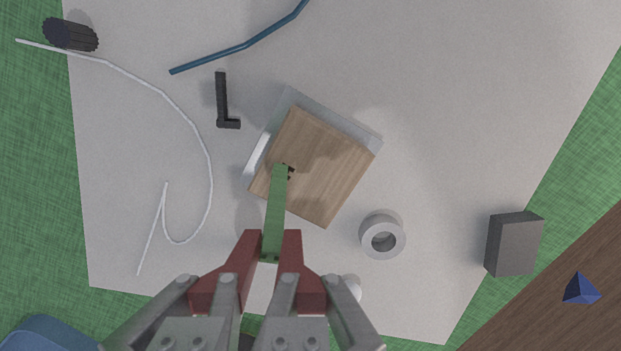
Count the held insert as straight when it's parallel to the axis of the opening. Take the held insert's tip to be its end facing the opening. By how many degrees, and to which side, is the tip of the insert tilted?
7.4° to the left
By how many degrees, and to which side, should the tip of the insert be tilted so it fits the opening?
7.4° to the right
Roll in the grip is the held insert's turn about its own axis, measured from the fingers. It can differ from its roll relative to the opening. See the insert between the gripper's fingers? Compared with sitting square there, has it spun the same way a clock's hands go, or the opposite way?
It has spun the same way as a clock's hands, by 16.4°.
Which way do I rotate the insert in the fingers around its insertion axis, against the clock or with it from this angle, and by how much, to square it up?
Against the clock, 16.4°
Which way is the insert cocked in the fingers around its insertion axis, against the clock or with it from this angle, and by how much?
With the clock, 16.4°
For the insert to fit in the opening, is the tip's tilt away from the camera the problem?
No
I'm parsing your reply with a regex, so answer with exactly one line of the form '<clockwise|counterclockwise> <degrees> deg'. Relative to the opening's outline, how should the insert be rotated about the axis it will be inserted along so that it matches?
clockwise 13.5 deg
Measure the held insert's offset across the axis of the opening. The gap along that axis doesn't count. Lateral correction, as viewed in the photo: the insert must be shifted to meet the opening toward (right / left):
Right
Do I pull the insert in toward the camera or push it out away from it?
Push it out away from the camera, 1.7 mm.
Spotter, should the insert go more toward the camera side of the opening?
No
